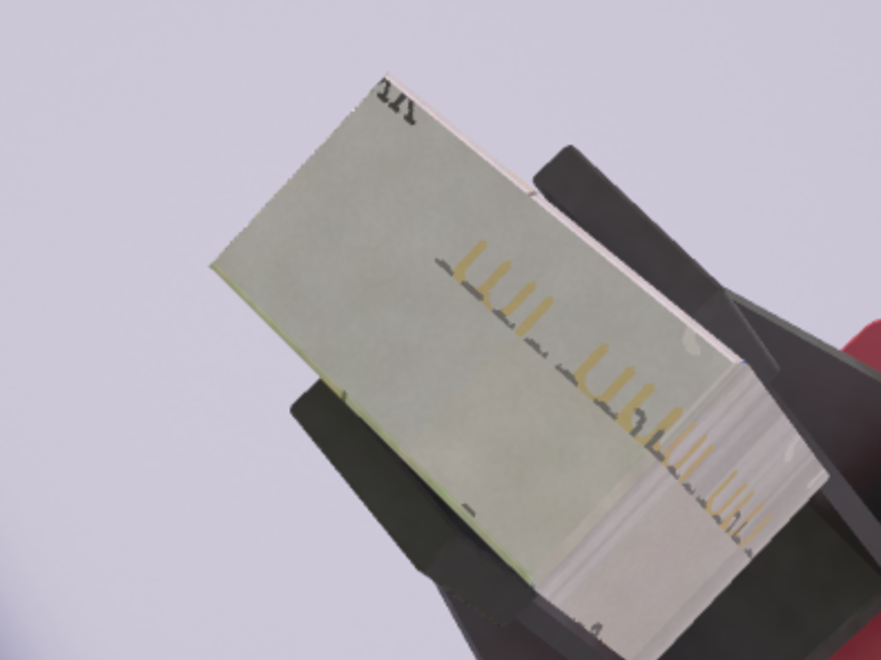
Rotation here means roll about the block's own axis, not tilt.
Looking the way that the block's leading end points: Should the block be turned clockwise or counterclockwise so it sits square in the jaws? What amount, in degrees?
4° counterclockwise
